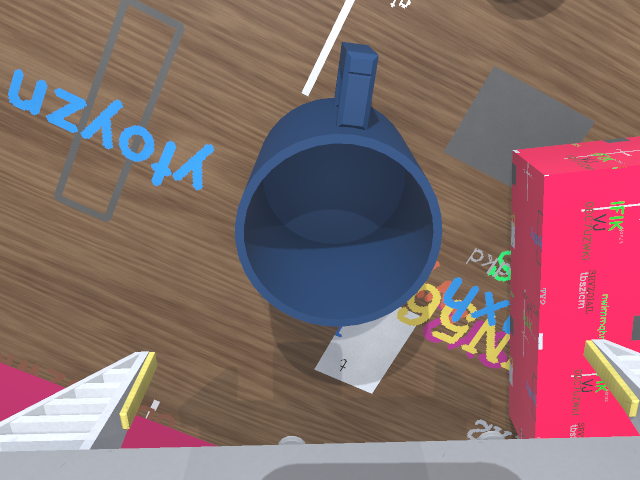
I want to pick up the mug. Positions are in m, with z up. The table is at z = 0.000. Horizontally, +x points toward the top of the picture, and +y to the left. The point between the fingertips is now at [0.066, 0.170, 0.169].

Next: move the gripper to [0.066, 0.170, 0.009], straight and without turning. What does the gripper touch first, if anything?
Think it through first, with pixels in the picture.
Path of the gripper's tip: [369, 353] to [344, 177]
Height above the table: 0.169 m to 0.009 m
After 0.127 m, the body of the gripper hits the mug at [244, 241].
Answer: The mug
